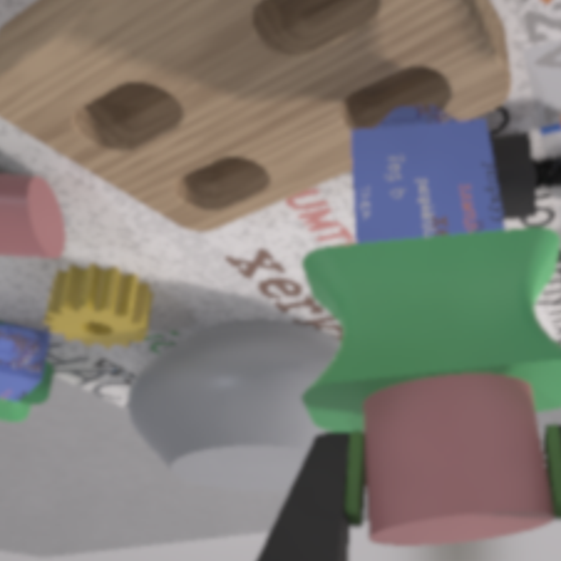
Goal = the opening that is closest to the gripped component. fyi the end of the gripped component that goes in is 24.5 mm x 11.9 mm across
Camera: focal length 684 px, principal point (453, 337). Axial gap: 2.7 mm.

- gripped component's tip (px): (416, 115)
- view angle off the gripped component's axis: 42.9 degrees

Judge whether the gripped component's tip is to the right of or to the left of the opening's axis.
right

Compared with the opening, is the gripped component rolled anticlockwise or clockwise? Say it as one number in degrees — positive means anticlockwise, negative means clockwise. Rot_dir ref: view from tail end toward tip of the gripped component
-28.2

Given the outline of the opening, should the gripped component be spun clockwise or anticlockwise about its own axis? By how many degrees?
28.2 degrees anticlockwise

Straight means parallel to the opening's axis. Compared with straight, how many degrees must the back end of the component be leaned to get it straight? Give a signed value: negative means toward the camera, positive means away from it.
+3.6°

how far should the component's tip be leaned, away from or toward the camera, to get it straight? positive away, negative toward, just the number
-3.6°

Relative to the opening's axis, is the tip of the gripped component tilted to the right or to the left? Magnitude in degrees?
2.7 degrees left

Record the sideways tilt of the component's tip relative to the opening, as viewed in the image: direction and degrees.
Left, 2.7°
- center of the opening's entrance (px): (394, 104)
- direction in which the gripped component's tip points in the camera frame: [-0.11, -0.87, 0.48]
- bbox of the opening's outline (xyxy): [340, 67, 450, 136]
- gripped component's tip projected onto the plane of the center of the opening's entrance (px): (415, 107)
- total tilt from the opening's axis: 4.5 degrees
